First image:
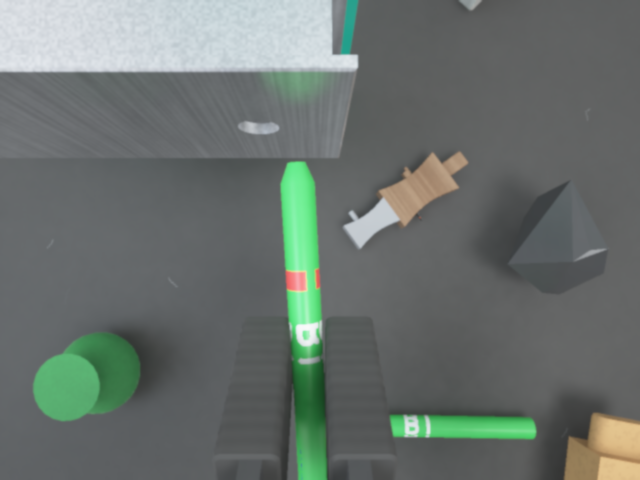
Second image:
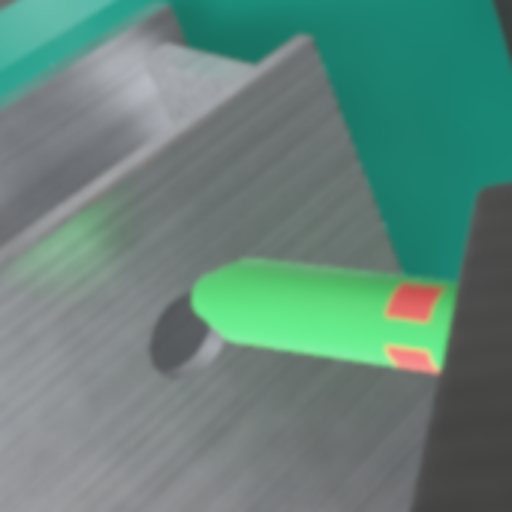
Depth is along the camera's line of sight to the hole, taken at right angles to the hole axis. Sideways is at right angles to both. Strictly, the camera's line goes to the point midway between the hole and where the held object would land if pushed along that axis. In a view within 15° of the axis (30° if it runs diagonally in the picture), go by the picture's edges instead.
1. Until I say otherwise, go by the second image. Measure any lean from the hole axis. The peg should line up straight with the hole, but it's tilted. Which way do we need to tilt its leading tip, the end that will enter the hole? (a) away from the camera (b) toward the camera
a

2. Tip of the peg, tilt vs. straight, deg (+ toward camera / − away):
3°

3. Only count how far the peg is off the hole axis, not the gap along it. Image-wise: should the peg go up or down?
Down

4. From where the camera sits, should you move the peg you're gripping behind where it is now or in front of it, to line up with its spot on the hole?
Behind

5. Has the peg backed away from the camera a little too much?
No

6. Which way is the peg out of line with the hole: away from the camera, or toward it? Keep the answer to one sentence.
It is out of line toward the camera.

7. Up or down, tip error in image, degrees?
Down 11°
